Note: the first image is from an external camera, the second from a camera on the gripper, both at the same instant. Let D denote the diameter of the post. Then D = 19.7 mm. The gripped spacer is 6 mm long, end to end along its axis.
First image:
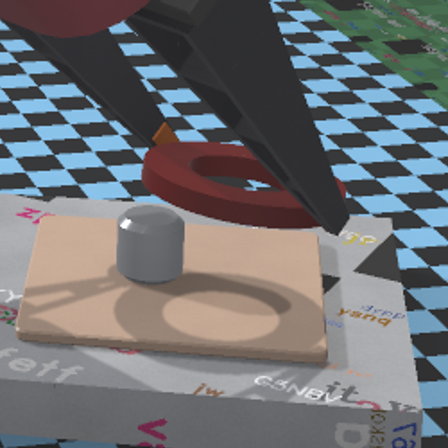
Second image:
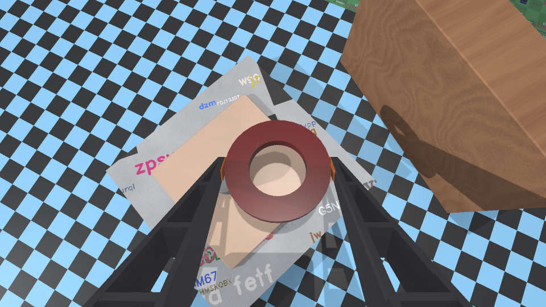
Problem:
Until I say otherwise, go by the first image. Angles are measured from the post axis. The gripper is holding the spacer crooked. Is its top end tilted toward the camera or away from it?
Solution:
away
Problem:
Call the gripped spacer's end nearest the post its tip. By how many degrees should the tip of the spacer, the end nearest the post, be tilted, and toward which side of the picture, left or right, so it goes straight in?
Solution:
6° to the right
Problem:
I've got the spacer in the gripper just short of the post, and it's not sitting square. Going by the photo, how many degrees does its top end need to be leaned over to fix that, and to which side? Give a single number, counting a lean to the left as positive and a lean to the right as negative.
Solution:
6°
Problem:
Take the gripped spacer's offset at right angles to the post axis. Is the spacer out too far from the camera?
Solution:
No
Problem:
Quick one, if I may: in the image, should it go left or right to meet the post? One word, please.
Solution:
left
